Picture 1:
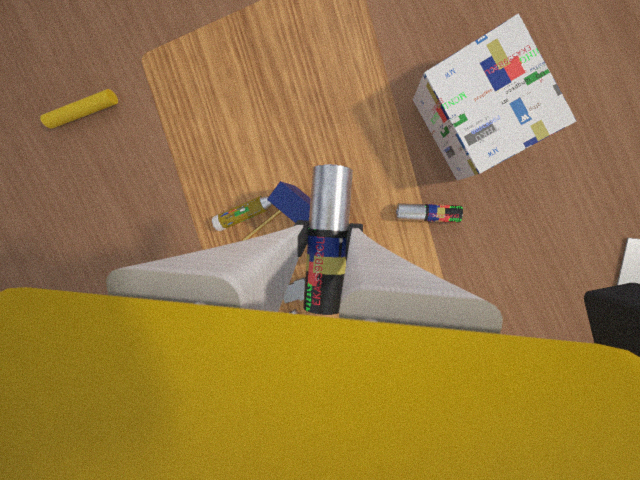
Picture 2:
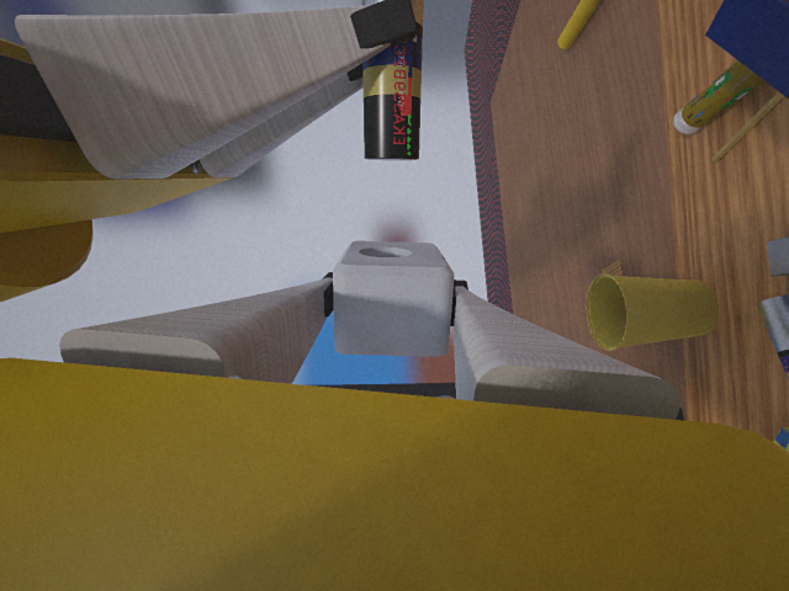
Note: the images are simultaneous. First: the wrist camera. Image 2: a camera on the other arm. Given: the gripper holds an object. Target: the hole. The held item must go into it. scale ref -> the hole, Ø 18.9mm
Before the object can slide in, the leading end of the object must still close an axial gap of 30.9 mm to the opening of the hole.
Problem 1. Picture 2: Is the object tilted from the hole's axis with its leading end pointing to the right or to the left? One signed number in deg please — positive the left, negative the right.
-1
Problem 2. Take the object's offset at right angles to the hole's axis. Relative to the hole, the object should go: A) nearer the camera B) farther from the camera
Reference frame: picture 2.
A
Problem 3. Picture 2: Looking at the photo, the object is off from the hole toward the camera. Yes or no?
No
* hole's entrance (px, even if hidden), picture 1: [320, 376]
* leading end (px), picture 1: [322, 309]
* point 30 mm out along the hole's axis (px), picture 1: [324, 312]
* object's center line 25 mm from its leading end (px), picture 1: [326, 256]
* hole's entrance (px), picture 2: [385, 251]
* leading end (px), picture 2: [391, 159]
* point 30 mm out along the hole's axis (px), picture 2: [387, 162]
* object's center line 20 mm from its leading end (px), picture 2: [392, 92]
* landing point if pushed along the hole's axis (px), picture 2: [389, 251]
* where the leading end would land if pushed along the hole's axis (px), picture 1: [318, 375]
